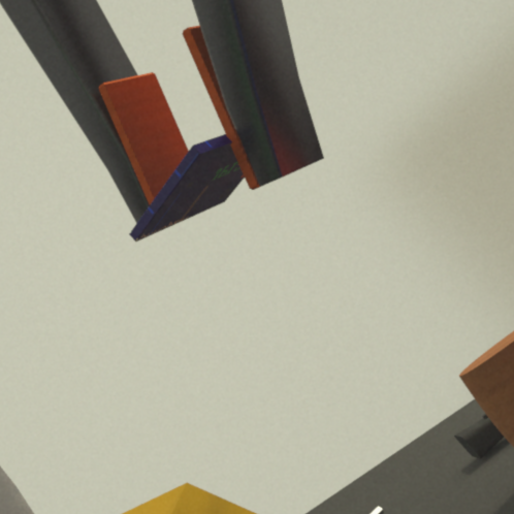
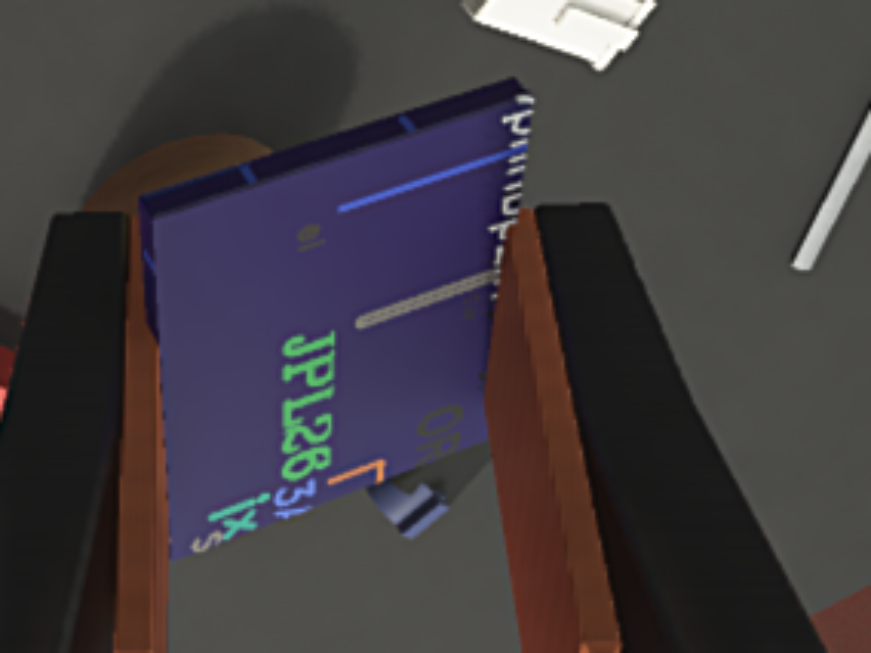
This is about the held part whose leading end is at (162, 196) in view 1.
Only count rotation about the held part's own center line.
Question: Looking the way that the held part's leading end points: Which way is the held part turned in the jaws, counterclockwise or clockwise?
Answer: Clockwise
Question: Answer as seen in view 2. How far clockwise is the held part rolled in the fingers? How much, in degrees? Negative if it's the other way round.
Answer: -23.7
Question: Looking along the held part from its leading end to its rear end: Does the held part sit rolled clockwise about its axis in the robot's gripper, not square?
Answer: No
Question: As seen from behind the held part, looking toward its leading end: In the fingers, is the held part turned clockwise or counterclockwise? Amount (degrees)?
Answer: Clockwise, 23.7°
